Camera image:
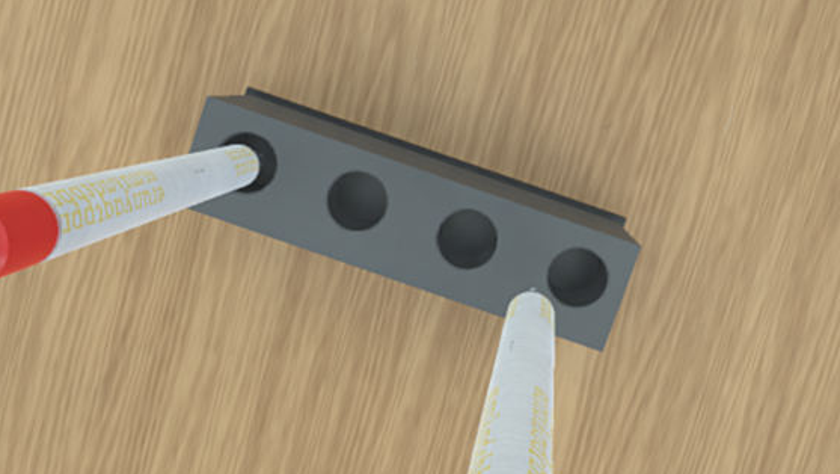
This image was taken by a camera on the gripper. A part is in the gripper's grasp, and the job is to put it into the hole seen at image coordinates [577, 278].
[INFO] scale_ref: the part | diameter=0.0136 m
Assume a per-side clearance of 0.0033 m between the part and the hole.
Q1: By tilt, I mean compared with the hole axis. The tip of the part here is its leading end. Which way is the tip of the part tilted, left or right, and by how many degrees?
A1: Right, 5 degrees

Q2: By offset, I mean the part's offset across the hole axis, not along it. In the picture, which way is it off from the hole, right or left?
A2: left

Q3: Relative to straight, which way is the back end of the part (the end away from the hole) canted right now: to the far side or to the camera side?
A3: Camera side
